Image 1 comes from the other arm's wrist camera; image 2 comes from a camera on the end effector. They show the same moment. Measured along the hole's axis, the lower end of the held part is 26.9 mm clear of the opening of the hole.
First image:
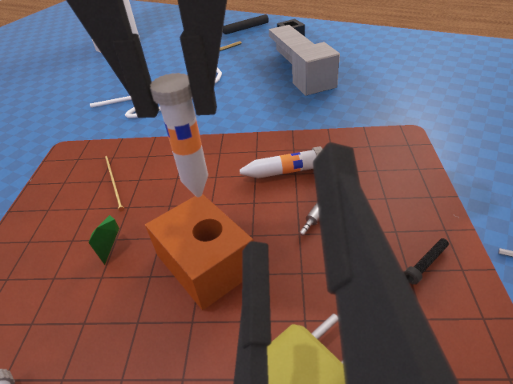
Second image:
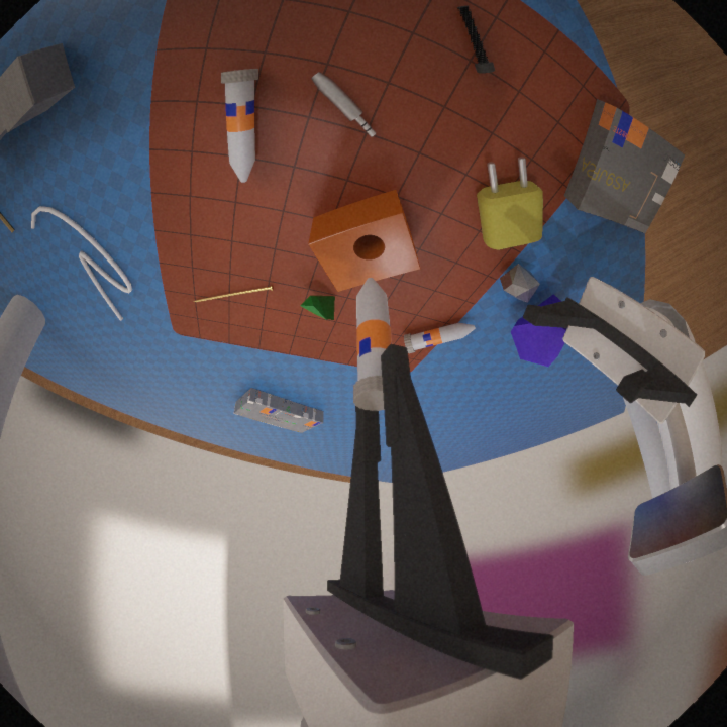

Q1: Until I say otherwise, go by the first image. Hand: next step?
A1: It's lined up and straight, so guide it straight in.
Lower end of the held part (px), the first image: (198, 194)
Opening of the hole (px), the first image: (207, 229)
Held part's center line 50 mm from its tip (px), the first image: (178, 110)
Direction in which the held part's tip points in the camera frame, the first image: [0.08, 0.72, 0.69]
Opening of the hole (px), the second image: (369, 247)
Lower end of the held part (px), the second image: (370, 280)
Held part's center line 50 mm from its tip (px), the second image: (376, 369)
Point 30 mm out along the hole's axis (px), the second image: (372, 284)
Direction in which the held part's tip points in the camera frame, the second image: [-0.01, -0.84, 0.54]
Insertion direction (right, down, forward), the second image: [-0.01, -0.84, 0.54]
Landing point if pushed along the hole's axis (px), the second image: (368, 247)
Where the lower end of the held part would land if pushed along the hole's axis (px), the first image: (207, 229)
